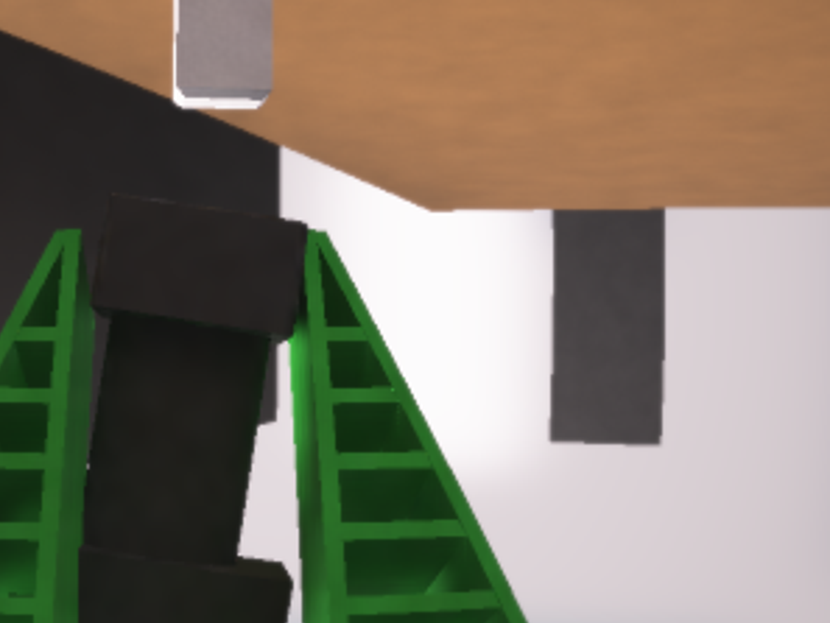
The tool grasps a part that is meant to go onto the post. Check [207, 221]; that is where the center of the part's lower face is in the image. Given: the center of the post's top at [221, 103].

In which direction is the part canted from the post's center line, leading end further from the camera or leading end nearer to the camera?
Further
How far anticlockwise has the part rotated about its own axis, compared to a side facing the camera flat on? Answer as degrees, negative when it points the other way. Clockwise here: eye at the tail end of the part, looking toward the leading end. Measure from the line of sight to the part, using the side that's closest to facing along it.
0.3
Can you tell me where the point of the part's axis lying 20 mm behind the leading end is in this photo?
[178, 408]
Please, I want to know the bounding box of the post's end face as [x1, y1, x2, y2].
[182, 97, 261, 109]
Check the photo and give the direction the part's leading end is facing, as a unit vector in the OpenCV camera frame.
[0.15, -0.98, 0.10]
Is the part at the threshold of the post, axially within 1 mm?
No
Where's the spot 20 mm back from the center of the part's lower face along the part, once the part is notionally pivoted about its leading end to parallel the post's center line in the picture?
[204, 409]
